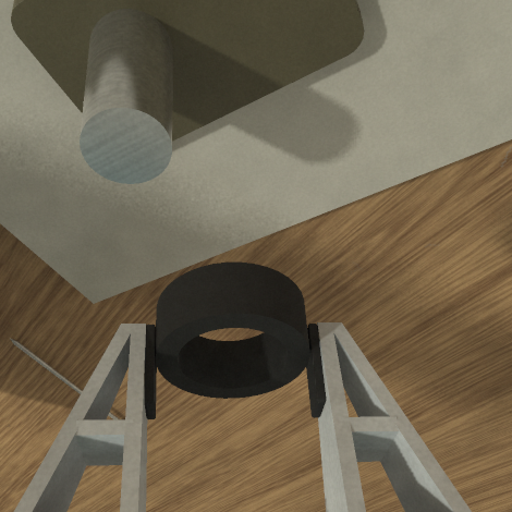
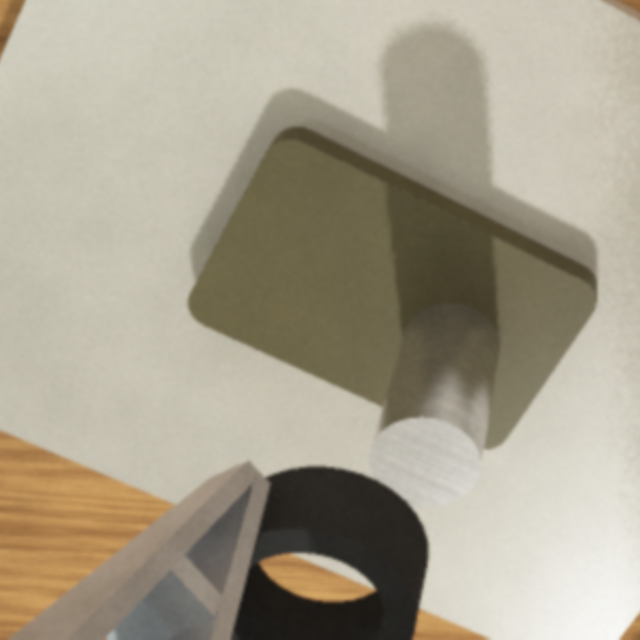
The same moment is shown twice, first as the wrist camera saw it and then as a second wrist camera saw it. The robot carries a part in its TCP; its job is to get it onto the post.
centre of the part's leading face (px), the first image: [230, 310]
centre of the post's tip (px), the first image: [126, 148]
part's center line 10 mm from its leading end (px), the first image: [232, 359]
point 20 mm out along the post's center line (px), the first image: [122, 227]
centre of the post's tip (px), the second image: [424, 462]
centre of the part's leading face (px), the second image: [326, 545]
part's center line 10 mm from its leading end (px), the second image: [306, 612]
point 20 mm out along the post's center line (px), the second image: [402, 564]
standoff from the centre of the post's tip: 35.0 mm
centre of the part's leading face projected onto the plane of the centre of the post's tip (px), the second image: [381, 365]
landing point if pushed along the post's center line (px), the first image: [223, 167]

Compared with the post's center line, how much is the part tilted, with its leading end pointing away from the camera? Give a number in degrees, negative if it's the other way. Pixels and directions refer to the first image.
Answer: 0

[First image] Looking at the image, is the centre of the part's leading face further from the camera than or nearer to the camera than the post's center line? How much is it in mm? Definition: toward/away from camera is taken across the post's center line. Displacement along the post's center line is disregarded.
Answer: further, 3.9 mm

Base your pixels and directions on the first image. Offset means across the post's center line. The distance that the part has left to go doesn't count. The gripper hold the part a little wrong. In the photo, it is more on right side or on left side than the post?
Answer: Right side

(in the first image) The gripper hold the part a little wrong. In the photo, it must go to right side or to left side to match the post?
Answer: Left side

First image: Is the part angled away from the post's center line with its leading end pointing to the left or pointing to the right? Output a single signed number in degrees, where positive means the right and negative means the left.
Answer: 0
